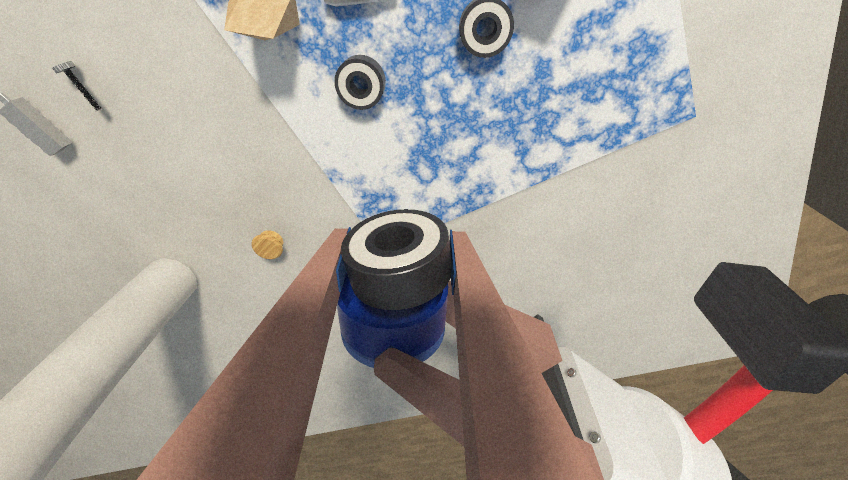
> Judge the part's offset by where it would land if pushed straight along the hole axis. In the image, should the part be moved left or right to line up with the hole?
Left
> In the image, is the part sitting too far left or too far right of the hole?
Right
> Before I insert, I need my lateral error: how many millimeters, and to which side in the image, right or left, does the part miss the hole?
4 mm, right
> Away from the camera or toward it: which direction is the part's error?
Away from the camera.
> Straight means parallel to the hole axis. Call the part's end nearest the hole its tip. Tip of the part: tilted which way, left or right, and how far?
8° to the right
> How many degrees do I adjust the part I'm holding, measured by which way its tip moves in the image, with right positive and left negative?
-8°
